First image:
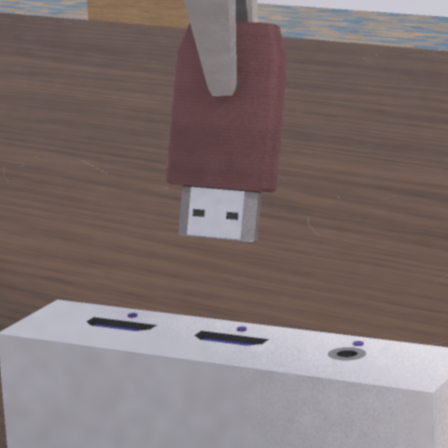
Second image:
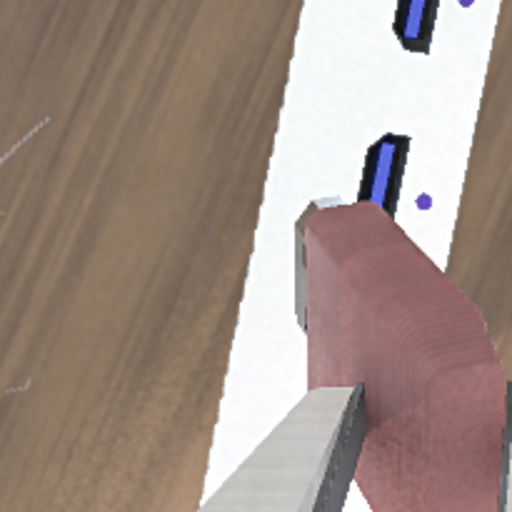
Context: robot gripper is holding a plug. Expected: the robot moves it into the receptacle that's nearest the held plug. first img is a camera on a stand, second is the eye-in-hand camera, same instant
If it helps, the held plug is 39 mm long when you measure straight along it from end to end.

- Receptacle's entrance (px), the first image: (229, 338)
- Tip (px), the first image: (216, 238)
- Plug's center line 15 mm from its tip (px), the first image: (223, 154)
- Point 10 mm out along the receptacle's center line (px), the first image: (226, 287)
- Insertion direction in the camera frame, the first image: [0.05, 0.95, 0.30]
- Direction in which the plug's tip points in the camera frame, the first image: [-0.09, 1.00, 0.03]
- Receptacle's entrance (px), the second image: (378, 194)
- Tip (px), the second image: (316, 267)
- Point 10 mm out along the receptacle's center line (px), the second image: (381, 222)
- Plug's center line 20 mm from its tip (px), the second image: (383, 357)
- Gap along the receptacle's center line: 21.4 mm
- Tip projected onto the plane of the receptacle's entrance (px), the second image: (319, 200)
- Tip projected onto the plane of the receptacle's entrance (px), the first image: (222, 351)

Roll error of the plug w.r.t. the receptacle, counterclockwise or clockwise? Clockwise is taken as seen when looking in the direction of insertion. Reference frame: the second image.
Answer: Counterclockwise

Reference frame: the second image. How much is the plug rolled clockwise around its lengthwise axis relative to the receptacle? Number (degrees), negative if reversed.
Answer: -13

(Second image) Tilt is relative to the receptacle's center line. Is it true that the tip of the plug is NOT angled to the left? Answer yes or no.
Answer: no

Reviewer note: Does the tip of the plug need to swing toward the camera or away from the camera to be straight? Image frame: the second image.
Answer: The tip needs to swing 4° away from the camera.

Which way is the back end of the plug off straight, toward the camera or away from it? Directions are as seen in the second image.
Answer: Away from the camera, by 4°.

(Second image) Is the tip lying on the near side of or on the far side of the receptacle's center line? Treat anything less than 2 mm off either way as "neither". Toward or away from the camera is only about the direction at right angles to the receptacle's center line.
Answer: neither
